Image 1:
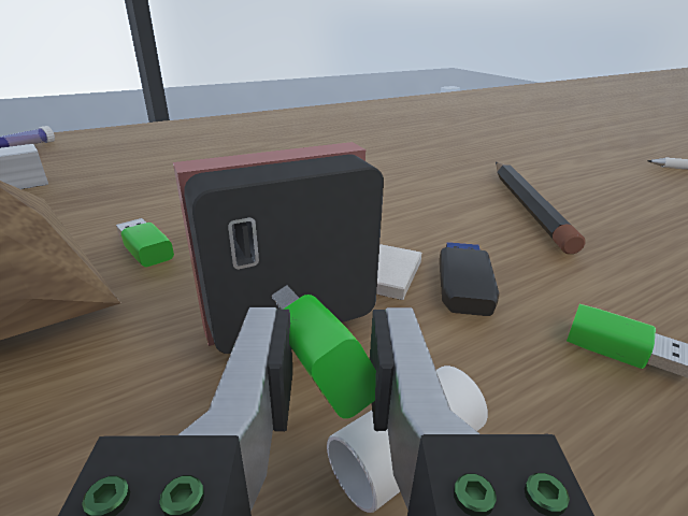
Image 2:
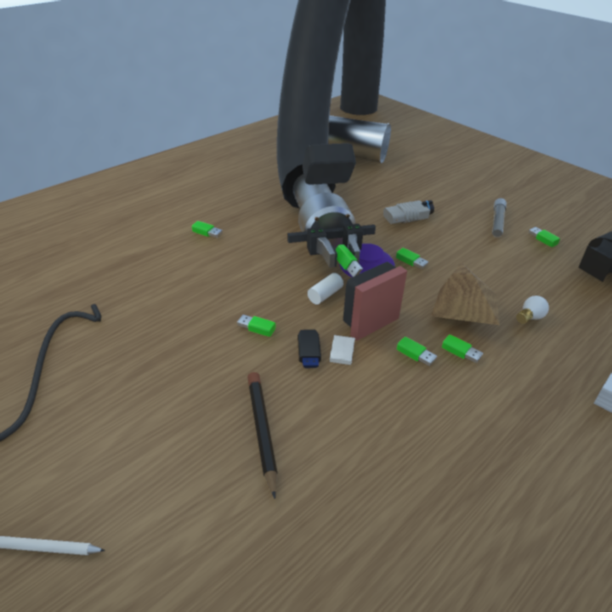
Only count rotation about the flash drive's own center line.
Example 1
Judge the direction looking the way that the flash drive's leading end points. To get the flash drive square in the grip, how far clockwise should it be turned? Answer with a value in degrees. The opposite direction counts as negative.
29.1
